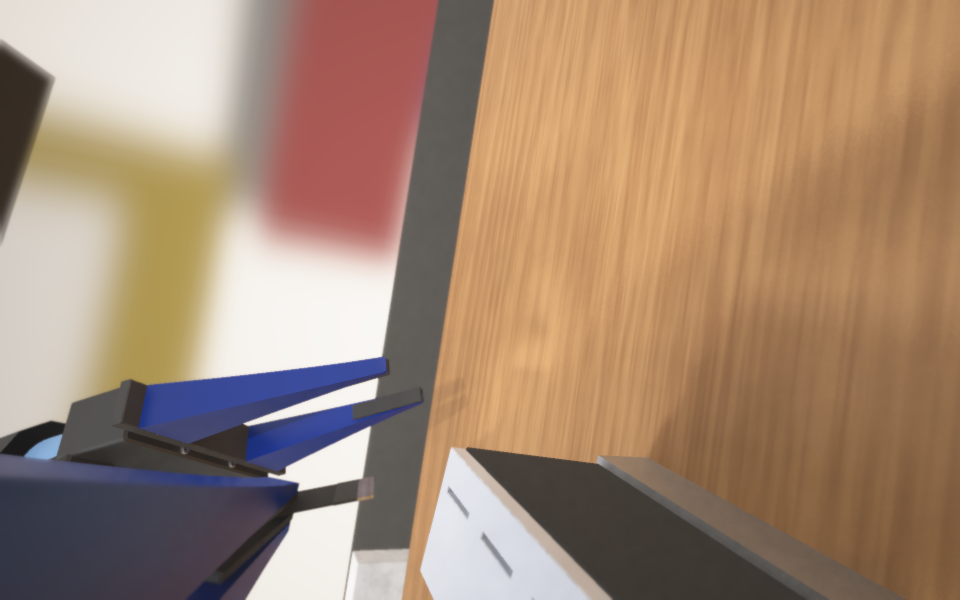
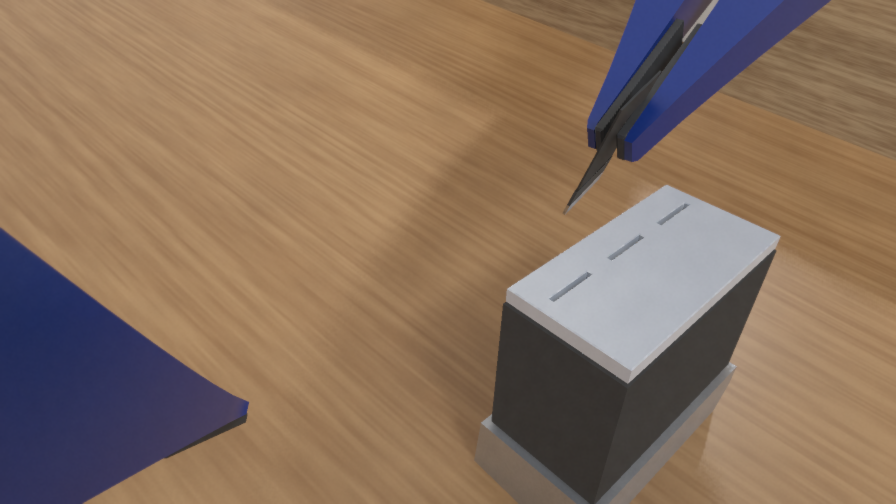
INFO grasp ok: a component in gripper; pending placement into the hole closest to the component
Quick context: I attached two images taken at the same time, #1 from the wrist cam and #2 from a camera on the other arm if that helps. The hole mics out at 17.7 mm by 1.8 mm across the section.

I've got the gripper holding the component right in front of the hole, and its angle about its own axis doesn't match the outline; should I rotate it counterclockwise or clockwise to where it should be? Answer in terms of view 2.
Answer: Rotate it 8° clockwise.
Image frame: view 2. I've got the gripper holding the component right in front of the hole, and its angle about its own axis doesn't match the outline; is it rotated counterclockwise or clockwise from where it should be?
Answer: It's rotated 8° counterclockwise from where it should be.
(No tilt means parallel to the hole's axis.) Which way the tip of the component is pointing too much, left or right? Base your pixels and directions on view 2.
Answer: It points too much to the left.
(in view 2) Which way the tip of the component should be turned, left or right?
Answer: It should be turned to the right.
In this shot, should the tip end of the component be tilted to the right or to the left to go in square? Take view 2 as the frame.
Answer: It should be tilted to the right.
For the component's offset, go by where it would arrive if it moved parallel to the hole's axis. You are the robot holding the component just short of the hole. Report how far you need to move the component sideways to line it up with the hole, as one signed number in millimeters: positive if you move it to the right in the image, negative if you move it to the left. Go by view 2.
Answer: +1.7 mm
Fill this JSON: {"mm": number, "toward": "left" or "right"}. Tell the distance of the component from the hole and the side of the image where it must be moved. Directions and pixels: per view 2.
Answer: {"mm": 1.7, "toward": "right"}
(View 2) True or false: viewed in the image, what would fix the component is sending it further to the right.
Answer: True
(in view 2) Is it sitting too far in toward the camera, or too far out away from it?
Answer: Too far out away from it
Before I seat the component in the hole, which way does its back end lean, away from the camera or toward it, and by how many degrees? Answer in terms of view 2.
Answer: Toward the camera, by 20 degrees.
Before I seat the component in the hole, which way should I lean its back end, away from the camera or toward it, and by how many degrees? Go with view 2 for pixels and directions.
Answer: Away from the camera, by 20 degrees.
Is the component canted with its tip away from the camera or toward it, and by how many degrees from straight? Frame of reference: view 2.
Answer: Tip away from the camera, 20°
